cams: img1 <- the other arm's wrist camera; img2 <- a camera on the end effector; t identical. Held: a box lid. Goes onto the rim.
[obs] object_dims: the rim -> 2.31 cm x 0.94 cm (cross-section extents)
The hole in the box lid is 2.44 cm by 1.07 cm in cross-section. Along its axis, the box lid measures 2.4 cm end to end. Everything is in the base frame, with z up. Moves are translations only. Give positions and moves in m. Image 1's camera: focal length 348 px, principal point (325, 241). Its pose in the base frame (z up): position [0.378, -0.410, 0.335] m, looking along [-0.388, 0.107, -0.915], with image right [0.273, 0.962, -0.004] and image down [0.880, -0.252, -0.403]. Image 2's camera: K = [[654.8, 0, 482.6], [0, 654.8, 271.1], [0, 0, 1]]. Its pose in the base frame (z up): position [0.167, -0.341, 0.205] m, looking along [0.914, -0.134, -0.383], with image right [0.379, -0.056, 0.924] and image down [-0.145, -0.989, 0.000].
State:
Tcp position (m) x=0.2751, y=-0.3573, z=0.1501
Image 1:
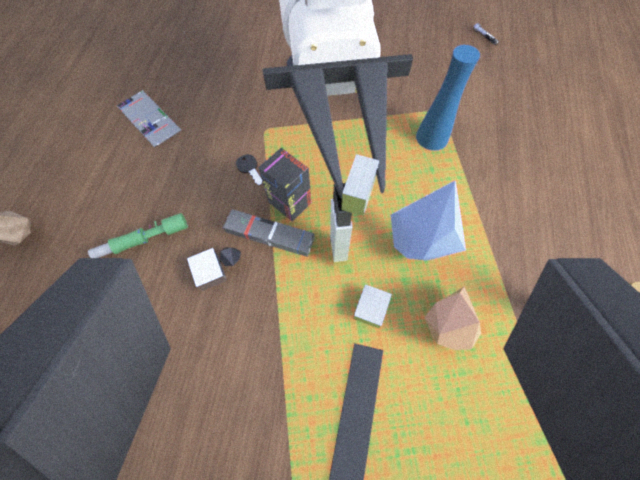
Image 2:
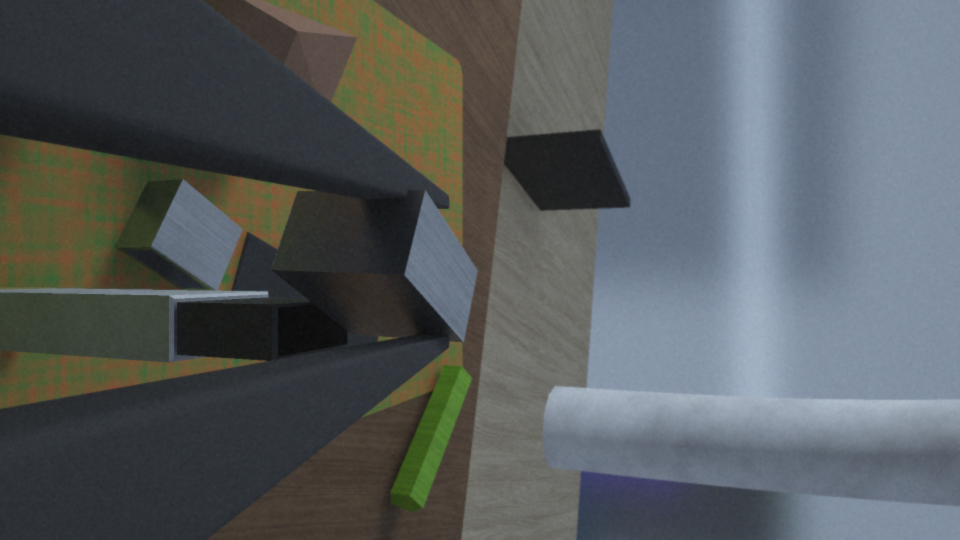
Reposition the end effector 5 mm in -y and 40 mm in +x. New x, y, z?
x=0.3151, y=-0.3623, z=0.1501
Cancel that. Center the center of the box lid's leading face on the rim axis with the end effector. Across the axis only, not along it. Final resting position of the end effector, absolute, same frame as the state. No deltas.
x=0.2731, y=-0.3679, z=0.1501
